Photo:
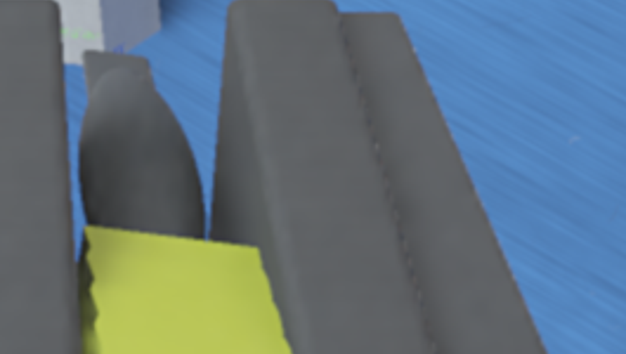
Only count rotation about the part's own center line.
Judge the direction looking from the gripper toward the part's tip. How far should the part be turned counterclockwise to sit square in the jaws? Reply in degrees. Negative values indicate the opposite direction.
+8

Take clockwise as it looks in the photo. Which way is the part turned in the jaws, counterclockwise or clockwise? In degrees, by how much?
Clockwise, 8 degrees

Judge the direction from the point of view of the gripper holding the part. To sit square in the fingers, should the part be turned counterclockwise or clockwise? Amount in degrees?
Counterclockwise, 8 degrees
